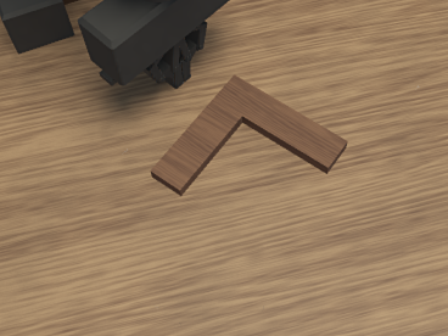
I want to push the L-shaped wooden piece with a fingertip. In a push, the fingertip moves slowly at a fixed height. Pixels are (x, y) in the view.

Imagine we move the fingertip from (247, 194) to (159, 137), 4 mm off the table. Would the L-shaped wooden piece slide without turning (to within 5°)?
No.

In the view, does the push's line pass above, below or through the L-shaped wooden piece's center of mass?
Below it

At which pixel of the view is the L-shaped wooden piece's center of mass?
(245, 132)

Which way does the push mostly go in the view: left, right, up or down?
left
